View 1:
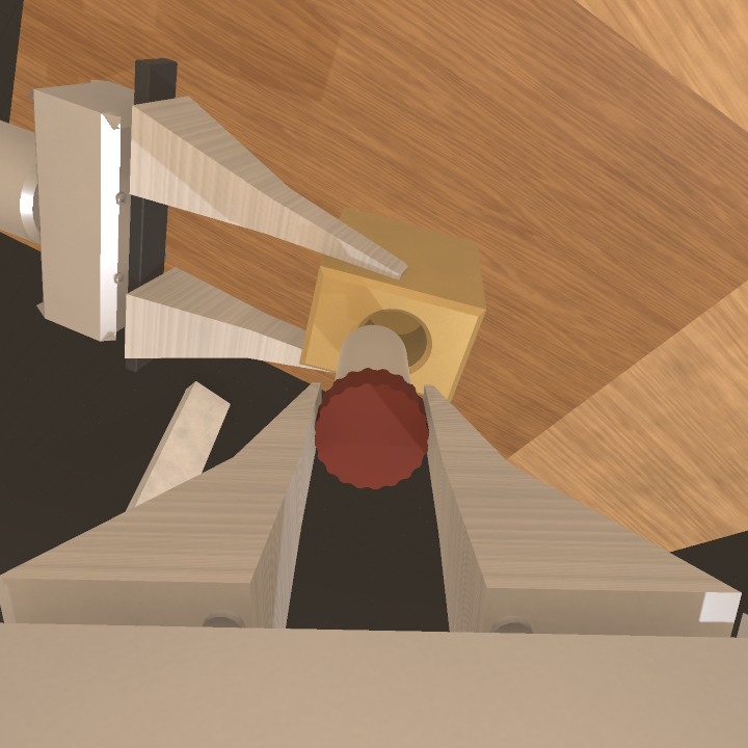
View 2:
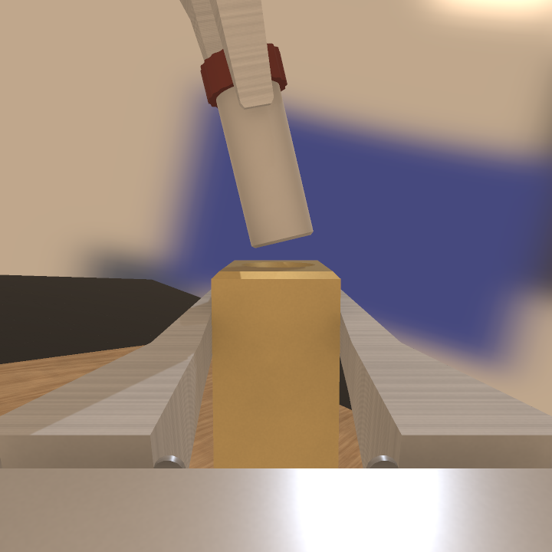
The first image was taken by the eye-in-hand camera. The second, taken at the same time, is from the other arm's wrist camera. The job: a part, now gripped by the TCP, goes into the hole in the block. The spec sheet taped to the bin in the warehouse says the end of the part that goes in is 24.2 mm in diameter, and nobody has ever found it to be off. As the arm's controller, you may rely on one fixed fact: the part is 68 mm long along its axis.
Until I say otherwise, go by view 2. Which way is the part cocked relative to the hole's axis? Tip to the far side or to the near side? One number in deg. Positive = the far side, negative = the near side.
-1.3

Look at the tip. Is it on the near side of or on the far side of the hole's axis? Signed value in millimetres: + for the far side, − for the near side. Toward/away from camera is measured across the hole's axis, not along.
-6

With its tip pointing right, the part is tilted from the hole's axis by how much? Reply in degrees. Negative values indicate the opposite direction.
13.5
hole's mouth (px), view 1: [392, 344]
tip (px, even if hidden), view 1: [373, 356]
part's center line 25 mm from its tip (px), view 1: [372, 380]
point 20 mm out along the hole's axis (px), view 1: [389, 372]
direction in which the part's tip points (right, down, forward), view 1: [0.01, -0.33, 0.94]
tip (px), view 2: [282, 241]
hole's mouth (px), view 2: [278, 264]
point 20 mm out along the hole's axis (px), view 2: [278, 213]
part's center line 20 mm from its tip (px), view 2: [270, 189]
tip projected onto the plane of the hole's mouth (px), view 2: [282, 265]
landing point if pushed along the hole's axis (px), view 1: [375, 343]

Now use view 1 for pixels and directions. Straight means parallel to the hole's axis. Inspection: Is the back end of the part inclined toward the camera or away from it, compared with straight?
The back end is inclined 13.2° toward the camera.
